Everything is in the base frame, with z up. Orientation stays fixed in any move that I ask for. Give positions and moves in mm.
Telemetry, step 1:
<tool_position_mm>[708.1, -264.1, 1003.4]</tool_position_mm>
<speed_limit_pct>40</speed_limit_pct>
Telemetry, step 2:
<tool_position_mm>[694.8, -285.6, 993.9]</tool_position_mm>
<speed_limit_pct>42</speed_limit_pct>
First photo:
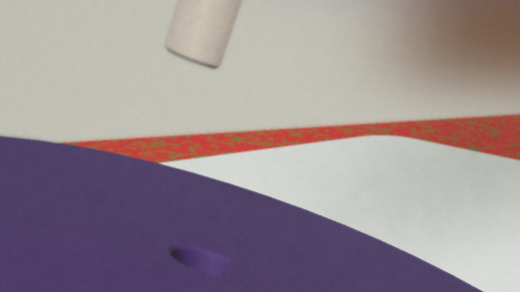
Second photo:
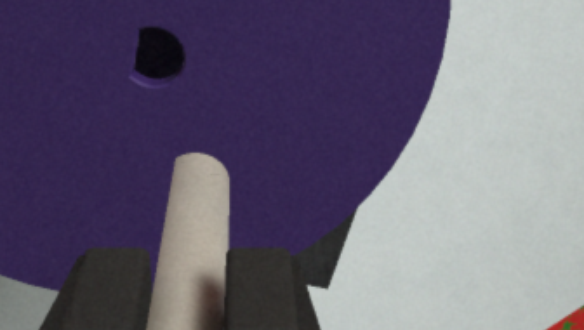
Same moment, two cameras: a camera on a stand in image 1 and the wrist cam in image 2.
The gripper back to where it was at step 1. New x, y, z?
[708.1, -264.1, 1003.4]
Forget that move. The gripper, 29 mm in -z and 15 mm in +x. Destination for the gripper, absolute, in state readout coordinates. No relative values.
[709.8, -285.6, 964.9]
